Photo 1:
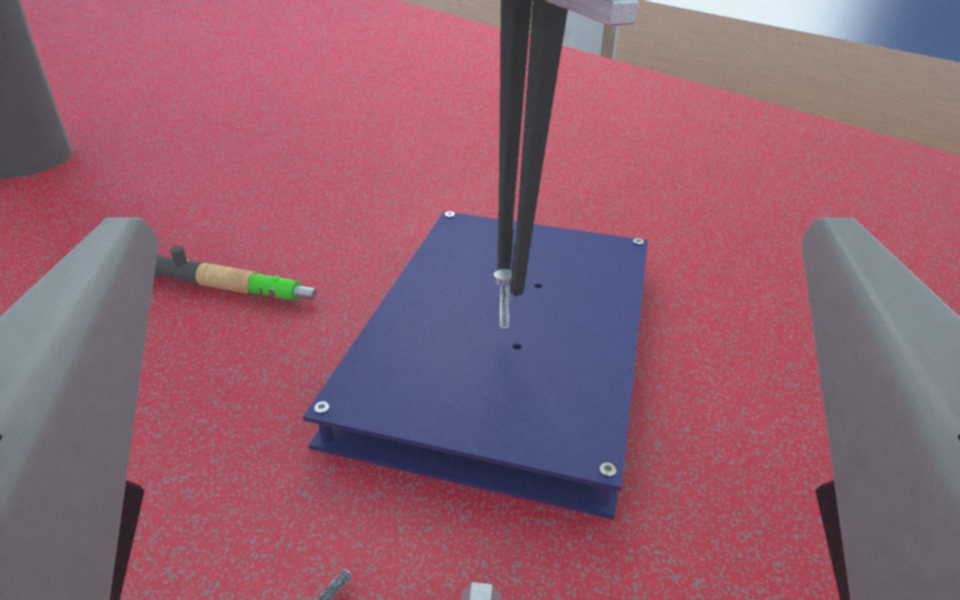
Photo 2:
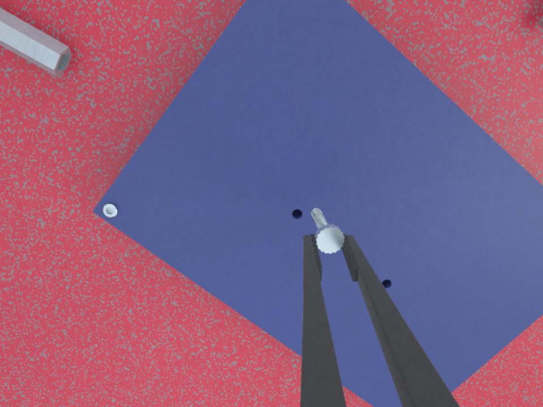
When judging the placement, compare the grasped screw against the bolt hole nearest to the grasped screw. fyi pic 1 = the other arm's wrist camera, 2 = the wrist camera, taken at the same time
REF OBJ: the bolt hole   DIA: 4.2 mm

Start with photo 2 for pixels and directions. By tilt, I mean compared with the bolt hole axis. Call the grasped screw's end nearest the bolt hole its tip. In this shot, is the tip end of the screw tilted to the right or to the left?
It's tilted to the left.
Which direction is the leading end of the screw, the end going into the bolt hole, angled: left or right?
left
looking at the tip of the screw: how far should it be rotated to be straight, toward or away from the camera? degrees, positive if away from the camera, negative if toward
+2°
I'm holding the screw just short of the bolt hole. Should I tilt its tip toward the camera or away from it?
Away from the camera.
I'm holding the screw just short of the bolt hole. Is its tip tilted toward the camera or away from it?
Toward the camera.
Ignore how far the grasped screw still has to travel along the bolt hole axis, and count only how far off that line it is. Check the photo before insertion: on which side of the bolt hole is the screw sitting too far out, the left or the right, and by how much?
The right, 7 mm
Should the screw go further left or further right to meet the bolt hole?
left
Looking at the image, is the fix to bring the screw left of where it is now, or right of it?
The fix is to bring it left.
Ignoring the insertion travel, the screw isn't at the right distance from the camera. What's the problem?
It's too close to the camera.
